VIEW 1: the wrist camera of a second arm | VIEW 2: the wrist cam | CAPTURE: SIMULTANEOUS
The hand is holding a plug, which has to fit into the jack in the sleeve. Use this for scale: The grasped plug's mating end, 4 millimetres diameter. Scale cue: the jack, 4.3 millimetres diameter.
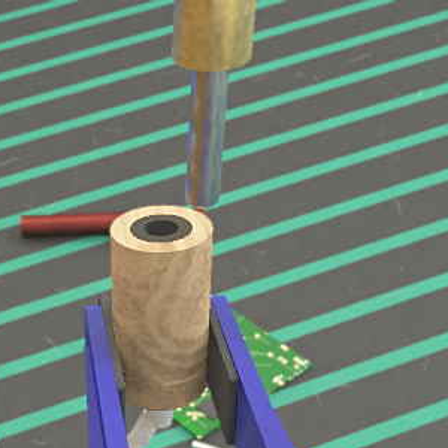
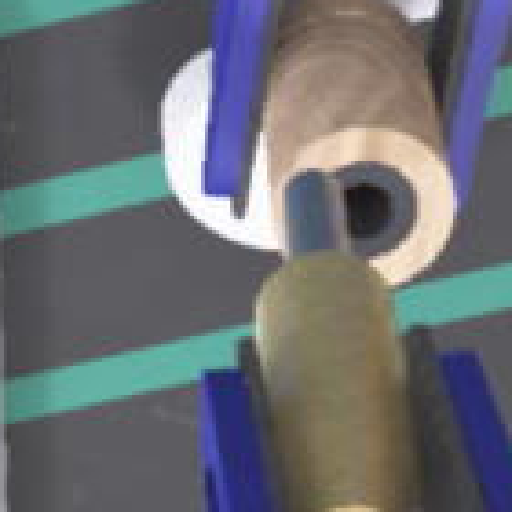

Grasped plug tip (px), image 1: (201, 203)
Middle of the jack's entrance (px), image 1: (161, 228)
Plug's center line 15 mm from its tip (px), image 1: (209, 82)
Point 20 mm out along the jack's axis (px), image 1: (162, 69)
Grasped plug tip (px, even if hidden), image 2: (311, 192)
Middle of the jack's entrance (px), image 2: (362, 211)
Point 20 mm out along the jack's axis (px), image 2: (386, 357)
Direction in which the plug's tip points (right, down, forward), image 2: [0.08, -0.56, 0.82]
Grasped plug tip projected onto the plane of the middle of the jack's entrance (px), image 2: (307, 162)
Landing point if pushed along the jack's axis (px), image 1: (200, 237)

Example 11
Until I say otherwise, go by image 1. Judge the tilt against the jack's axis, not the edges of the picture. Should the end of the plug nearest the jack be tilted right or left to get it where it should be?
right

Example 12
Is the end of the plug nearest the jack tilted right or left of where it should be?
left

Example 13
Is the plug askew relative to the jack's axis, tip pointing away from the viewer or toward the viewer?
Away

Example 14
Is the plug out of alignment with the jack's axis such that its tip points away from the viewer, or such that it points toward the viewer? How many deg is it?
2° away

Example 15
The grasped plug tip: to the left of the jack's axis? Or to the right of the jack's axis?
Right

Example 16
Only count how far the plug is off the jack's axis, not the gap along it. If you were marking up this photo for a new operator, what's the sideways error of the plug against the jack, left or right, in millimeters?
Right, 4.8 mm

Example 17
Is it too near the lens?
Yes

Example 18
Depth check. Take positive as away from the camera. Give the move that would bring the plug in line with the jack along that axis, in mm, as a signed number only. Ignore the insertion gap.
+2.5

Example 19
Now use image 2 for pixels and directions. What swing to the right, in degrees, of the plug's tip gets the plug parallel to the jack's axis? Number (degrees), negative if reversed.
0
